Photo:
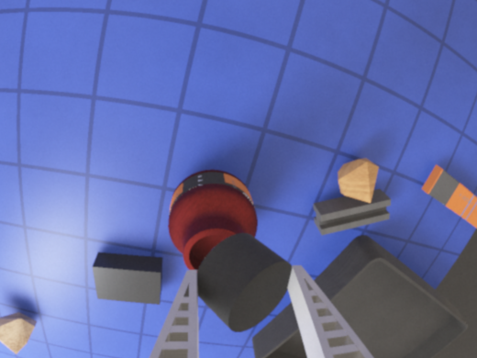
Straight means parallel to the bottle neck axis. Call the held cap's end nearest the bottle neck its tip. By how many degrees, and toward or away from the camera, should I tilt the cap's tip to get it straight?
7 degrees, away from the camera.

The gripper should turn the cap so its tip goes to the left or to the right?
So the tip goes to the right.

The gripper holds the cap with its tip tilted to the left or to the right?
The tip is tilted to the left.

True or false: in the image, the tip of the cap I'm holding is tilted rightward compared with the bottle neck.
False

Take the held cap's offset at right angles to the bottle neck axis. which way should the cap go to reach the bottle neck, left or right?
left

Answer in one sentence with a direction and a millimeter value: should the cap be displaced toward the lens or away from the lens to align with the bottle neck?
It should be displaced 3.2 mm away from the lens.

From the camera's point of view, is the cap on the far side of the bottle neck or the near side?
The near side
